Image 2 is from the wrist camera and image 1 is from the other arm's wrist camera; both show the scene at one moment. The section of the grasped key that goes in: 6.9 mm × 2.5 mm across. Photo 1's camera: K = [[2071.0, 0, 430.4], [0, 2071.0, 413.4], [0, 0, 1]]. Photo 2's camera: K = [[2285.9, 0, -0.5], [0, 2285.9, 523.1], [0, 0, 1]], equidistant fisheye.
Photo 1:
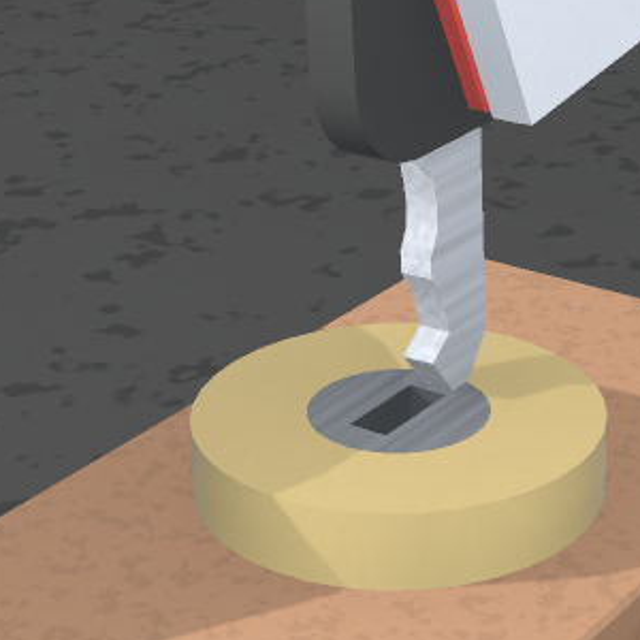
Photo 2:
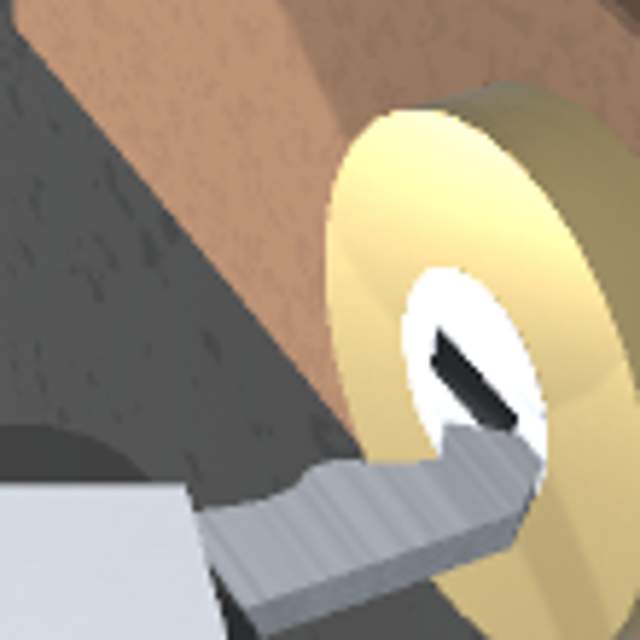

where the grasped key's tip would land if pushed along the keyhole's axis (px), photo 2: [530, 465]
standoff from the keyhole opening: 0 mm

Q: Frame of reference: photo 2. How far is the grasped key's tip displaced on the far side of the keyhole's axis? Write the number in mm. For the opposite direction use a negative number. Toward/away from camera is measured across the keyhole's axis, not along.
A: -3

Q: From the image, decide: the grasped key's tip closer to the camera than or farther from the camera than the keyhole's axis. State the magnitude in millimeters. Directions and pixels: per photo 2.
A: closer, 3 mm
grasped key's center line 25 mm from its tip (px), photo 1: [433, 41]
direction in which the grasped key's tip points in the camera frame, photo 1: [0.04, 0.90, 0.44]
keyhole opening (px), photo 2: [473, 391]
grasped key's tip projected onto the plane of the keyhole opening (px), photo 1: [445, 383]
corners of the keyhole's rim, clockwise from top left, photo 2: [437, 322], [519, 415], [510, 460], [430, 367]
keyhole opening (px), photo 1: [398, 409]
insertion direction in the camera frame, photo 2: [0.91, -0.31, 0.28]
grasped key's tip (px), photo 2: [526, 466]

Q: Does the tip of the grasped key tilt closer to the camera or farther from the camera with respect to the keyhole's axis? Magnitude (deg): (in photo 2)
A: farther, 2°
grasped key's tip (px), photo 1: [445, 381]
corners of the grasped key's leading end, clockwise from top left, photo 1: [423, 382], [439, 372], [468, 379], [452, 390]
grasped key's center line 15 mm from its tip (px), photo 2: [265, 555]

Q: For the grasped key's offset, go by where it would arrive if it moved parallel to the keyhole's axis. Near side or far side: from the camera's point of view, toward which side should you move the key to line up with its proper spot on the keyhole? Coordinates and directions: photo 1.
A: Near side

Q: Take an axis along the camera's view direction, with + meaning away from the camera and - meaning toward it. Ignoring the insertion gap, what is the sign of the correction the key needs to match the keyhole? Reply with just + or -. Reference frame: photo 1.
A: -
